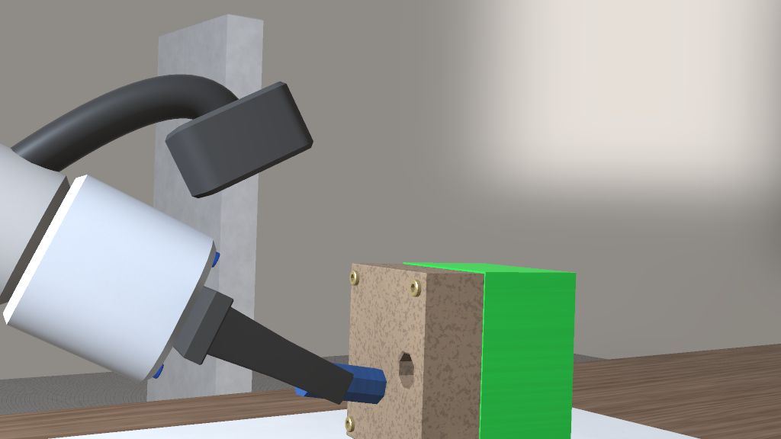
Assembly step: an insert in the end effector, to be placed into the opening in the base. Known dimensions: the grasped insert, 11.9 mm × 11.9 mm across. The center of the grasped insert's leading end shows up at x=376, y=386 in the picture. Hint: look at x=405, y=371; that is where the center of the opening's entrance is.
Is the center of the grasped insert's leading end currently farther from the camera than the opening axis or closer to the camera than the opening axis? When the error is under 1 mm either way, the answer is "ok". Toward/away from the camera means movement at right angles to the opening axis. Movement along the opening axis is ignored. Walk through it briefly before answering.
Leading end at x=376, y=386, opening at x=405, y=371
Gap along the axis ≈ 9.5 mm
Pushed straight in, it lands at x=400, y=384
Its miss has a component of 5.1 px farther from the camera
Scale that way ≈ 1.26 px/mm
Offset = 5.1 / 1.26 = 4.0 mm
Answer: farther

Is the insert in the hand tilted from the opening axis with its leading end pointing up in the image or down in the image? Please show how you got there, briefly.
Leading end at x=376, y=386
10 mm back along its center line: x=352, y=383
If it were straight, that would be at x=349, y=387
The difference has a component of 4.0 px up in the image
At about 2.94 px/mm, that's 4.0 / 2.94 = 1.4 mm
Its tail end leans asin(1.4 / 10) = 8° that way, so its leading end points down in the image
Answer: down

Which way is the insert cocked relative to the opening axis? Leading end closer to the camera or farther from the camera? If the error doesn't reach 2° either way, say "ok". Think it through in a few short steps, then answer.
If it were straight, the insert would be seen about 65° from end-on
It's seen about 56° from end-on
Its tail end leans 65 - 56 = 9° closer to the camera, so its leading end points farther from the camera
Answer: farther

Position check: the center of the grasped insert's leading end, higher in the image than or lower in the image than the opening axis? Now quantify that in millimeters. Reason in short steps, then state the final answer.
Leading end at x=376, y=386, opening at x=405, y=371
Gap along the axis ≈ 9.5 mm
Pushed straight in, it lands at x=400, y=384
Its miss has a component of 13.4 px down in the image
Scale that way ≈ 2.88 px/mm
Offset = 13.4 / 2.88 = 4.7 mm
Answer: lower, 4.7 mm

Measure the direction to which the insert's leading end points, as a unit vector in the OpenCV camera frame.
[0.81, 0.19, 0.55]
